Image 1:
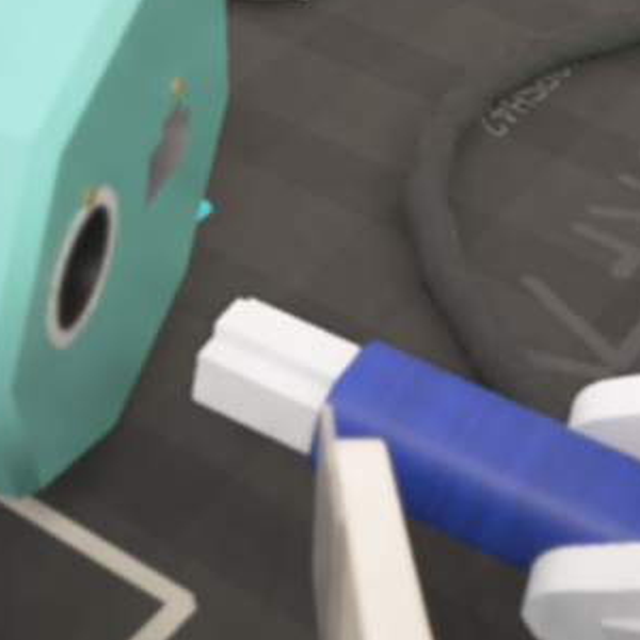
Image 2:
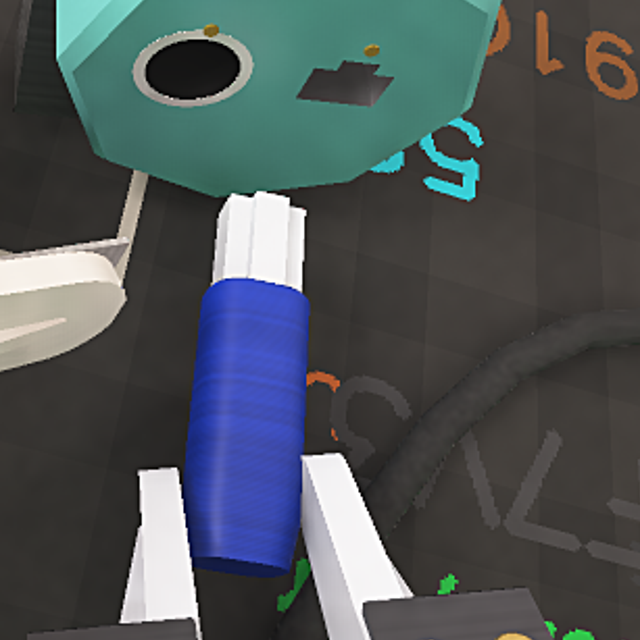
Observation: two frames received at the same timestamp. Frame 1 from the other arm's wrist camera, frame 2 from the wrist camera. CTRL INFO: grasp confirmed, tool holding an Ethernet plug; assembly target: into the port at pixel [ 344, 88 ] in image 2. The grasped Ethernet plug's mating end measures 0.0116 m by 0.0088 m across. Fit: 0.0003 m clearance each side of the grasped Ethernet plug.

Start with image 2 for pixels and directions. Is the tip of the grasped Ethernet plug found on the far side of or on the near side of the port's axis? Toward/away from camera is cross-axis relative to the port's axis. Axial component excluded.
Far side
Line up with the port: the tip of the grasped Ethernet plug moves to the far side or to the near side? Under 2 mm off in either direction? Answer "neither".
Near side
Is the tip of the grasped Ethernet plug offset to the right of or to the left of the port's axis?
Left
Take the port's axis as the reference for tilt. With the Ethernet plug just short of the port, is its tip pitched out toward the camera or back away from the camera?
Back away from the camera
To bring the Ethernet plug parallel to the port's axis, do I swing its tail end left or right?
Right
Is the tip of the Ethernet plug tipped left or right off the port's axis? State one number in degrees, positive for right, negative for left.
8.6
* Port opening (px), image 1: (167, 155)
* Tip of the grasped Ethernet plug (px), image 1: (220, 347)
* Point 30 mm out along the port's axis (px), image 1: (431, 236)
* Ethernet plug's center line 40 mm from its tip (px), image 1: (553, 502)
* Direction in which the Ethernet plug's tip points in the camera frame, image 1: [-0.86, -0.41, 0.30]
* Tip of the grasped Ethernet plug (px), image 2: (261, 211)
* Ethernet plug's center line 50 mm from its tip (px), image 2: (237, 545)
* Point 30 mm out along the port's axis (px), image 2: (376, 278)
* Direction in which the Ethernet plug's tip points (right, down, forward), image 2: [0.12, -0.89, 0.45]
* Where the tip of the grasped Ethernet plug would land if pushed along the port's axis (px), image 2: (254, 150)
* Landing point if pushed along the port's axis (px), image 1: (129, 317)
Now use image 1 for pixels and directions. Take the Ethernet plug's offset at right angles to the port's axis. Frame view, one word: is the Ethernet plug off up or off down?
down
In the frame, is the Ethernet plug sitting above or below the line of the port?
Below
